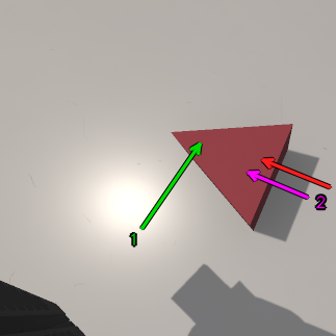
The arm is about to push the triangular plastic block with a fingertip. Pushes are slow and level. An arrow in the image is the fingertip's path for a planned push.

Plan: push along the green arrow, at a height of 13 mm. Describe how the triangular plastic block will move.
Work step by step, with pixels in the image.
The push goes from (142, 227) to (199, 144).
In the image, it goes mostly up.
The center of mass is at (241, 169). Projected to the push's height, it's at (242, 173).
The push's line passes left of the center of mass.
Pushing up, left of the center of mass, turns it clockwise.
Answer: It slides, and turns clockwise by about 40° (seen from above).
